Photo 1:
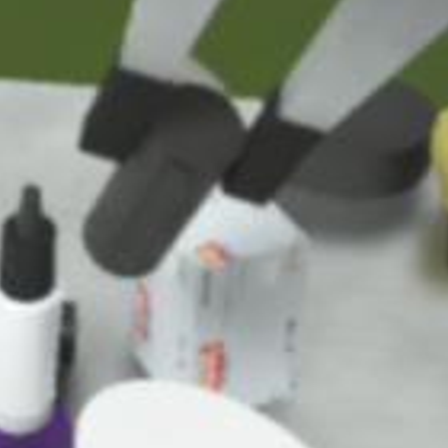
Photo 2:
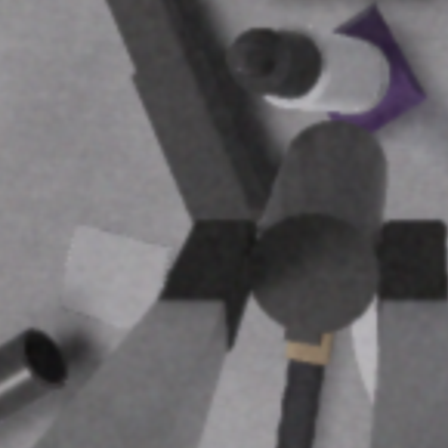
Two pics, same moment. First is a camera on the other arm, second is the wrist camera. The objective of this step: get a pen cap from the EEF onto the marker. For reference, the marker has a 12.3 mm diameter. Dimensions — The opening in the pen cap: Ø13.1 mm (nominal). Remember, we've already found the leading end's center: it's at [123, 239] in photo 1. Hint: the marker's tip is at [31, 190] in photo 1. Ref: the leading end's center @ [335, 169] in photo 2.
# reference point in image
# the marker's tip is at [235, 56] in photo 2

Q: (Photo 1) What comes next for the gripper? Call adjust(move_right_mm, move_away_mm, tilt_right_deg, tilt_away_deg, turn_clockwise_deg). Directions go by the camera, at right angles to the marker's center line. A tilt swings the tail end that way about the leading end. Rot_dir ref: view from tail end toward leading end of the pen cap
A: adjust(-18.0, 18.1, -13, 18, 0)
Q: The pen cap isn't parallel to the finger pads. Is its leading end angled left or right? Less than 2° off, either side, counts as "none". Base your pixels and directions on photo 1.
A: none
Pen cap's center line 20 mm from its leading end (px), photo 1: [159, 185]
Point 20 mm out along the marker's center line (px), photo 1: [37, 107]
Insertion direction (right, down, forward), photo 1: [-0.08, 0.74, 0.67]
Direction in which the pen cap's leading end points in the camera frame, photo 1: [-0.28, 0.47, 0.84]
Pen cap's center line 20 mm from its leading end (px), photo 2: [325, 217]
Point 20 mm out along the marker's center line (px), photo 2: [180, 47]
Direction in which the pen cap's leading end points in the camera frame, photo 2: [0.00, -0.37, 0.93]
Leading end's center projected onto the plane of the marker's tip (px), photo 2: [347, 168]
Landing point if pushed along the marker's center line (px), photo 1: [120, 263]
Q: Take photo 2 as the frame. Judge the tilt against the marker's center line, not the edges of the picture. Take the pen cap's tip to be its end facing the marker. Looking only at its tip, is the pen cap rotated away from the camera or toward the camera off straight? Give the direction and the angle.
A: Away from the camera, 15°
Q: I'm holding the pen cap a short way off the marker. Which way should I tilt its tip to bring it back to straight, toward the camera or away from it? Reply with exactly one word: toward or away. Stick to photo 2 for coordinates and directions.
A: toward
